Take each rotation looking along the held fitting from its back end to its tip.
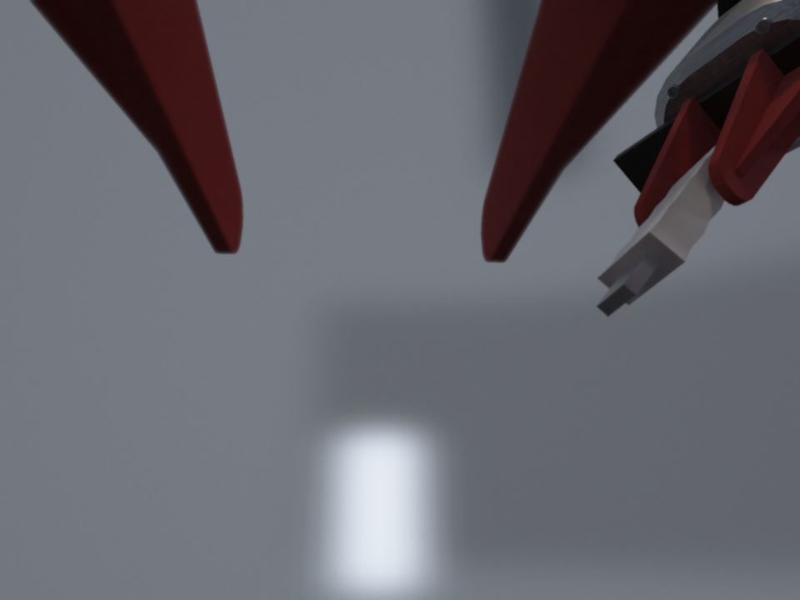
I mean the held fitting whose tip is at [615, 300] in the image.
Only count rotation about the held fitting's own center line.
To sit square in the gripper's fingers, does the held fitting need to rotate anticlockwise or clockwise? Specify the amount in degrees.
Anticlockwise, 14°
